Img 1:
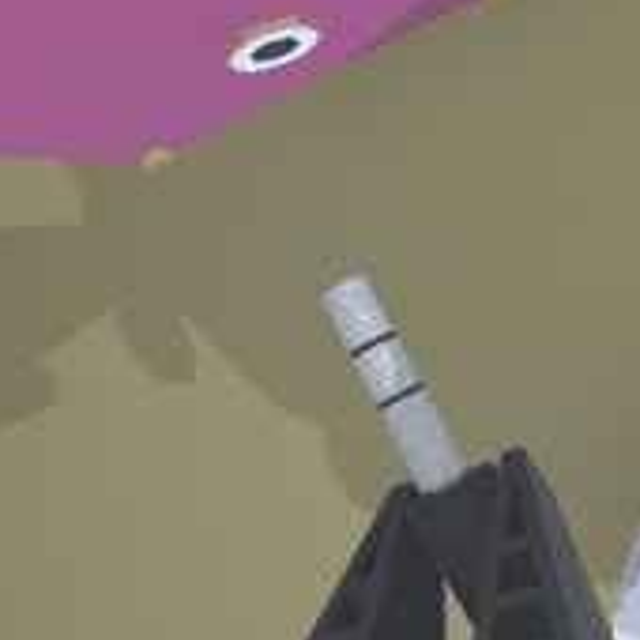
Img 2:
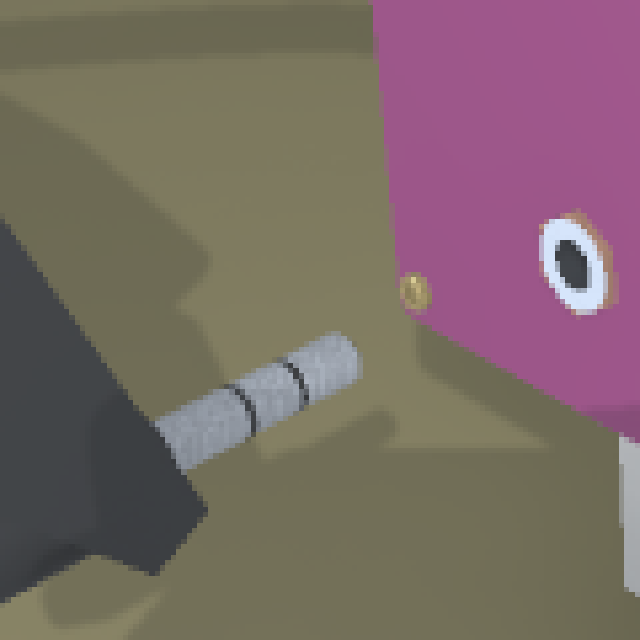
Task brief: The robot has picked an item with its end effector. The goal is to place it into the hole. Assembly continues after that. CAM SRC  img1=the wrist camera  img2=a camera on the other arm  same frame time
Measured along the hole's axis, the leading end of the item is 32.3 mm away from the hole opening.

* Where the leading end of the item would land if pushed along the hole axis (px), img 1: [264, 58]
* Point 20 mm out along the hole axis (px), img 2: [443, 319]
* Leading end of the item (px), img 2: [347, 354]
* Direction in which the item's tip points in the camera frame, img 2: [0.64, -0.39, 0.67]
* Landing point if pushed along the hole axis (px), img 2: [560, 266]
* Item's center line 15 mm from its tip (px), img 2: [249, 405]

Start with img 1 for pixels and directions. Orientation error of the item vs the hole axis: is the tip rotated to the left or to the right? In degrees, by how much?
7° left

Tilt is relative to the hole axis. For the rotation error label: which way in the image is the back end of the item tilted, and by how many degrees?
Right, 7°
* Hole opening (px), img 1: [274, 49]
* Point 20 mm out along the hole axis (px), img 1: [320, 186]
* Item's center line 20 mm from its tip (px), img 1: [411, 416]

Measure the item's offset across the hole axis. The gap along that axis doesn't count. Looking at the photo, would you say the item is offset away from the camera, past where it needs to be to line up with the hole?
Yes

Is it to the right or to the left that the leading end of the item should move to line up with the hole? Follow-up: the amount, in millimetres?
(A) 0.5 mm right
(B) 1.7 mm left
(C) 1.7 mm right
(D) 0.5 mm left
C
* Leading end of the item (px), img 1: [340, 280]
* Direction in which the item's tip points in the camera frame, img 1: [-0.48, -0.87, 0.11]
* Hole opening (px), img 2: [572, 265]

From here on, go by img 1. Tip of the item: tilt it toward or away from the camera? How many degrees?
Toward, 4°

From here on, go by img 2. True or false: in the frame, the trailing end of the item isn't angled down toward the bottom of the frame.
False

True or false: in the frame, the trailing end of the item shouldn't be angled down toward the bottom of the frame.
True
